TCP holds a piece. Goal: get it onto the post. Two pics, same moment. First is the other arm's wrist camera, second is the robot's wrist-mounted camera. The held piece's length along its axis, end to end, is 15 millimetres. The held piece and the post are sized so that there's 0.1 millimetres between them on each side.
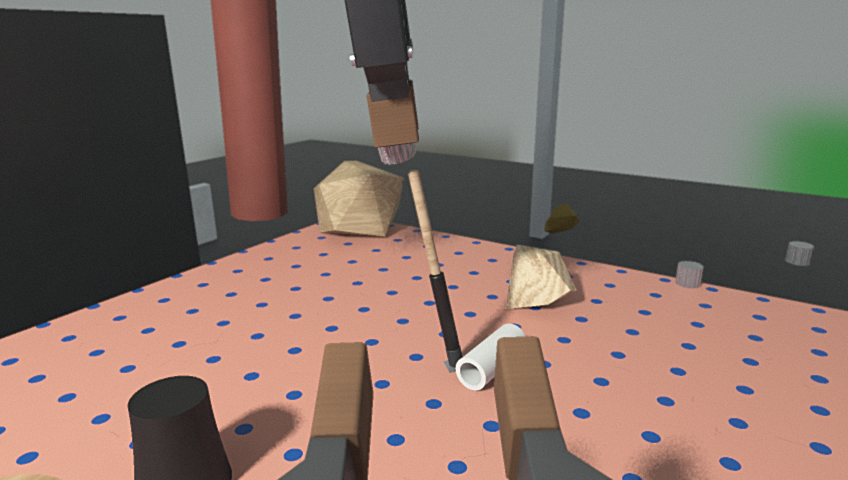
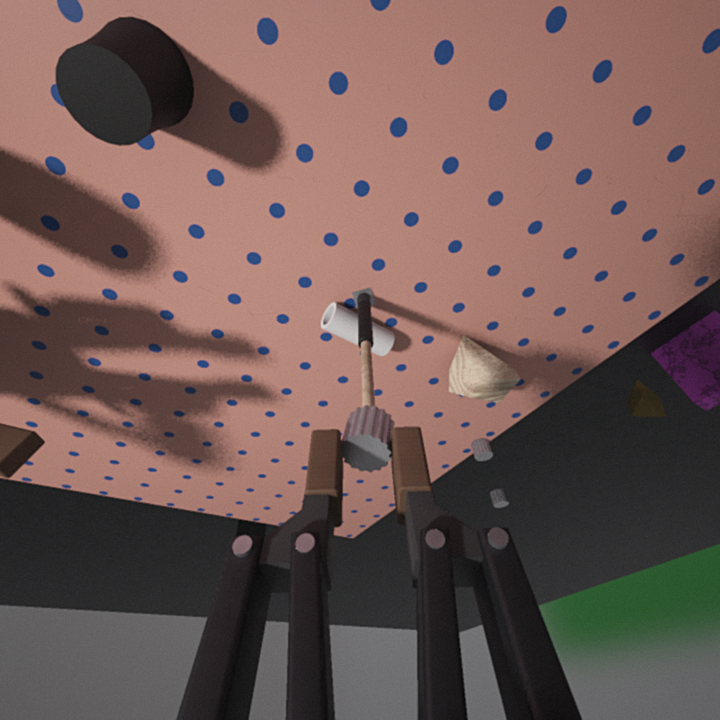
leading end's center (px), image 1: (398, 156)
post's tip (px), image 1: (413, 171)
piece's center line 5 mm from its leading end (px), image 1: (396, 146)
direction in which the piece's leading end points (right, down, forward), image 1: [0.23, 0.83, 0.51]
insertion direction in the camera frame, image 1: [0.21, 0.91, 0.37]
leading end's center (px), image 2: (370, 423)
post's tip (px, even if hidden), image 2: (369, 418)
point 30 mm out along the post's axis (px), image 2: (372, 483)
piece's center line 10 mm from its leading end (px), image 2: (367, 443)
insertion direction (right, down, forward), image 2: [-0.01, -0.54, 0.84]
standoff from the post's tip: 8.2 mm
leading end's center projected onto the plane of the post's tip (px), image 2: (370, 408)
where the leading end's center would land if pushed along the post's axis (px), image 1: (402, 173)

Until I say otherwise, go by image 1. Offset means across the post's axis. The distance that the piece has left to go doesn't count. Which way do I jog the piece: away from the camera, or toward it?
toward

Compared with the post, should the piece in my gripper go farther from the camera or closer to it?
It should go closer to the camera.

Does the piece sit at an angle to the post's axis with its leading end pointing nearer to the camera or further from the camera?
further
